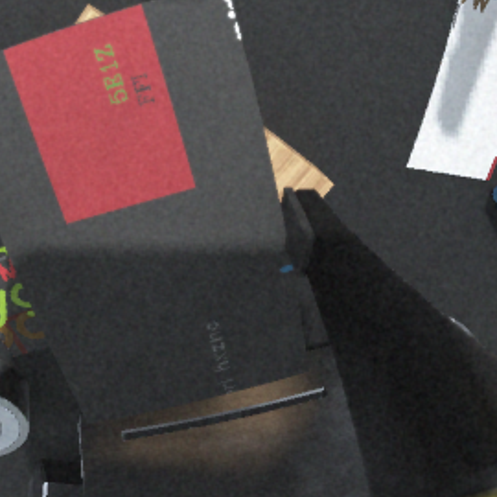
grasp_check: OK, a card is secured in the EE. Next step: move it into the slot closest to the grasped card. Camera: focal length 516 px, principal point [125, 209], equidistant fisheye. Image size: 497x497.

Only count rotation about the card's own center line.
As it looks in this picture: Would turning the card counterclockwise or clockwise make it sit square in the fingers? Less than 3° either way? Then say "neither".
neither

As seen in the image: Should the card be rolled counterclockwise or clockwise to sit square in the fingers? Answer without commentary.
Counterclockwise
